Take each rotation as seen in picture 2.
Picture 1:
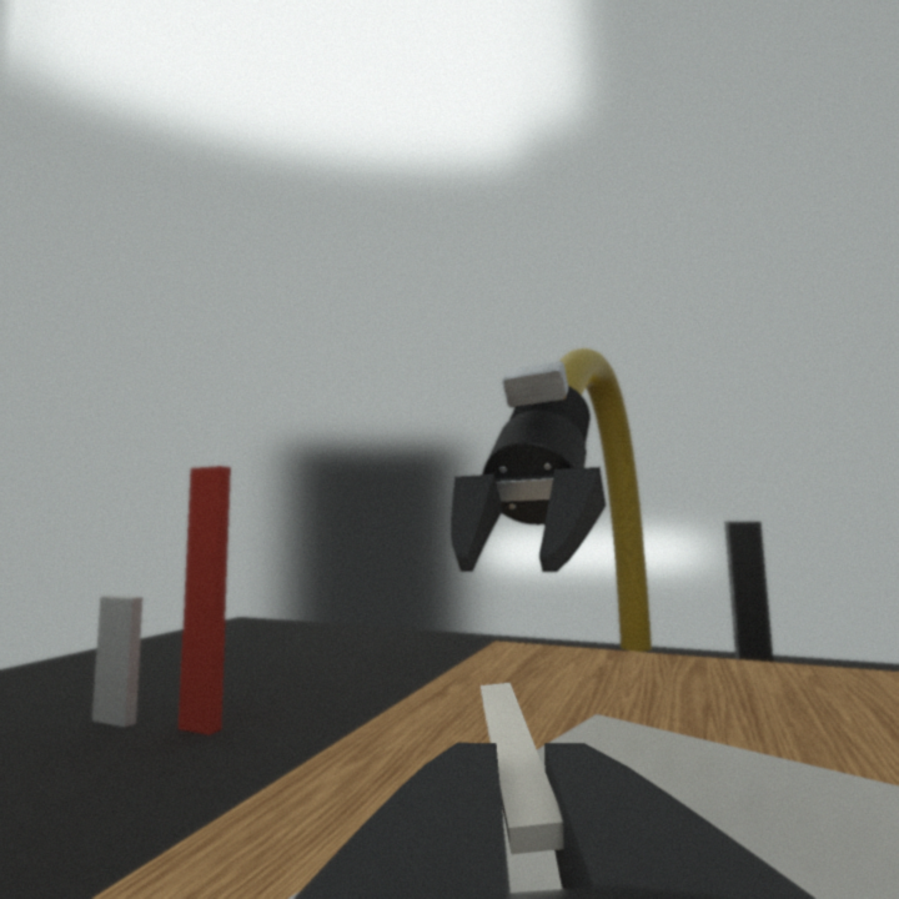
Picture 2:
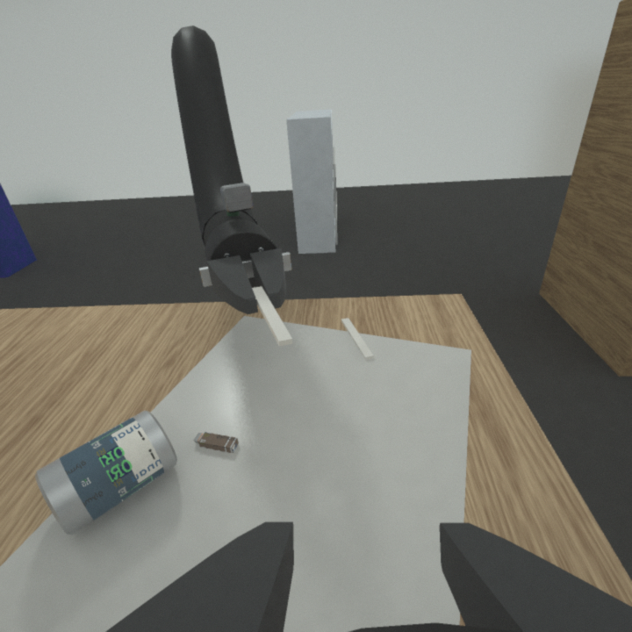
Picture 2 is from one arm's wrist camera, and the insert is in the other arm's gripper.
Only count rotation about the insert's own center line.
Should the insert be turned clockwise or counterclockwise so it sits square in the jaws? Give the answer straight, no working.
counterclockwise
